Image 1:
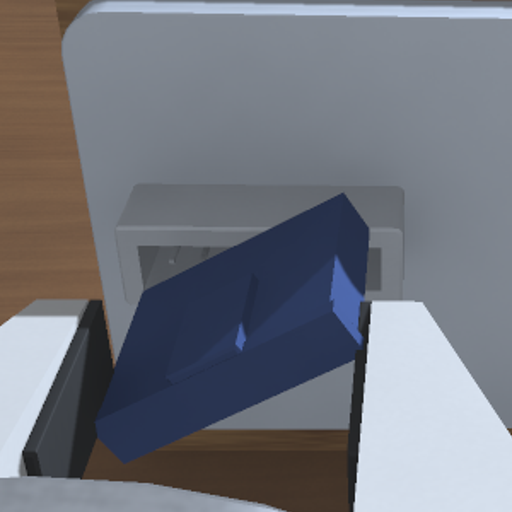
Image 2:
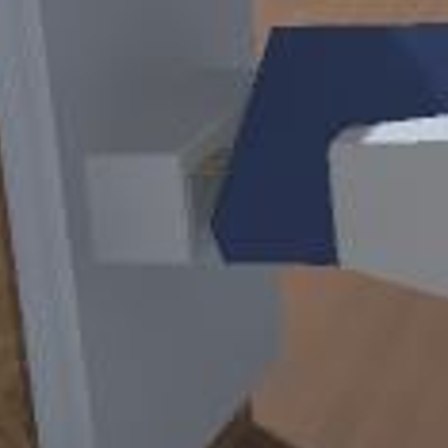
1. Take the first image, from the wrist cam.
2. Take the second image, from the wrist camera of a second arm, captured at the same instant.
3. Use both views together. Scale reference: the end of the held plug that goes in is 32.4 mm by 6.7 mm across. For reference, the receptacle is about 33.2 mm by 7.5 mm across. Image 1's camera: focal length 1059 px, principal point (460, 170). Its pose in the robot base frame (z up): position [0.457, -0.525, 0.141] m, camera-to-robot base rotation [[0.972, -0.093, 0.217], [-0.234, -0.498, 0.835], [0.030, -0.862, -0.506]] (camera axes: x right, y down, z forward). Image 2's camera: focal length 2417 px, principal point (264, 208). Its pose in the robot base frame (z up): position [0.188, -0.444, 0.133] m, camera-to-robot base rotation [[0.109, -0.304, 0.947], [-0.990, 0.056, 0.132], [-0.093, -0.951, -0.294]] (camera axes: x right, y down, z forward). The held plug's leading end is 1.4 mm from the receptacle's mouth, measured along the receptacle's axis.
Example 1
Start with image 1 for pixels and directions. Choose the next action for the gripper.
Roll the held plug 30 degrees clockwise, as seen from its back end. Shift the held plug 1 mm to the right and 2 mm away from the viewer. Then slide it straight in.

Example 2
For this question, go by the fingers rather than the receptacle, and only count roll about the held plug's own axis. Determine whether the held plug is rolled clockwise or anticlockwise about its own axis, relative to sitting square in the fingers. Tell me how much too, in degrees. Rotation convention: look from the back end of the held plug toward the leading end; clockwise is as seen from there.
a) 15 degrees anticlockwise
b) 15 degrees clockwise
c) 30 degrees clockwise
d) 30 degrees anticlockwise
d
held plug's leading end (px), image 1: (255, 259)
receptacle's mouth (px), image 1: (261, 268)
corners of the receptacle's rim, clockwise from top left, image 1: (137, 245), (381, 247), (381, 291), (143, 289)
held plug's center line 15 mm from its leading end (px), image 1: (238, 329)
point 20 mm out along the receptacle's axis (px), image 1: (239, 364)
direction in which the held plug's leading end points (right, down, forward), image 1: [-0.03, -0.51, 0.86]
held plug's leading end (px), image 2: (247, 141)
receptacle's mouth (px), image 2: (239, 161)
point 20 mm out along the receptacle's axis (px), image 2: (402, 161)
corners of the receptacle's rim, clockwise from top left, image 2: (189, 172), (279, 94), (284, 151), (196, 234)
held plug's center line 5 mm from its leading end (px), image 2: (287, 141)
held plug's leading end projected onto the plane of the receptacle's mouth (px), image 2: (236, 141)
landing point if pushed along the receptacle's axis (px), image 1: (256, 253)

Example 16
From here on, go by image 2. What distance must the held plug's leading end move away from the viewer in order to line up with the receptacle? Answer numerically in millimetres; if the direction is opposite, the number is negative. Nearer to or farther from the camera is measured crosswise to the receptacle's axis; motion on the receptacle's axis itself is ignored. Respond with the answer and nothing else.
1

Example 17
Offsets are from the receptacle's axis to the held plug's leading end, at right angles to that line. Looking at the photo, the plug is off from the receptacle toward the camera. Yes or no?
Yes

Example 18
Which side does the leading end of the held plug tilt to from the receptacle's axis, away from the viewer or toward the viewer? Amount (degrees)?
0 degrees
